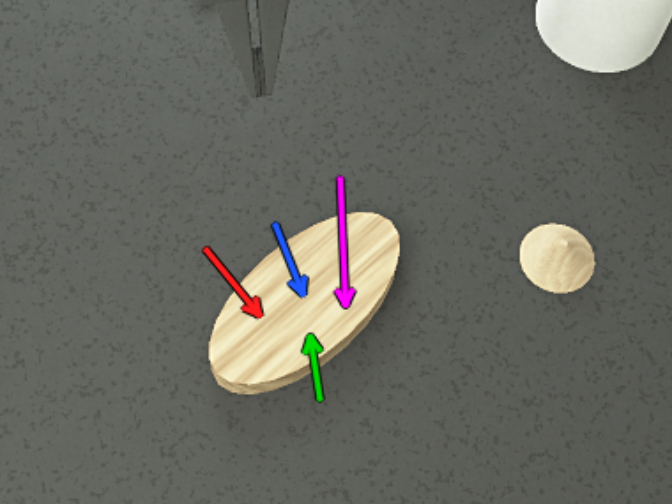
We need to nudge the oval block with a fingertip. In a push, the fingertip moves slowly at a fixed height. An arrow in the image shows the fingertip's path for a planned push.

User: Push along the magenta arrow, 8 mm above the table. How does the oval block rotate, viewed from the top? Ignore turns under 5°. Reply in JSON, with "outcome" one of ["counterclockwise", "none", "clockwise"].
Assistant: {"outcome": "clockwise"}
